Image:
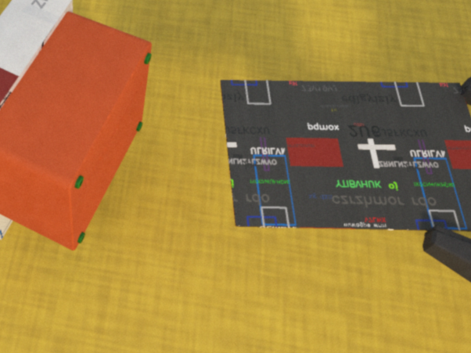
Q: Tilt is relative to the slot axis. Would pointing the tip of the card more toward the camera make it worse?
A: Yes
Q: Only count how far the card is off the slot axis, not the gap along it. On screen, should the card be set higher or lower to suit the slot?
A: lower
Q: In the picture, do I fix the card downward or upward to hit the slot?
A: Fix it downward in the picture.
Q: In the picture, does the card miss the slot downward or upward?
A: It misses upward in the picture.
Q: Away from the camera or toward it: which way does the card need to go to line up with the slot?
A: away
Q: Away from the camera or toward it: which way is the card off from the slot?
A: toward
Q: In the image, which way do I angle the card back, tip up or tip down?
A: Tip up
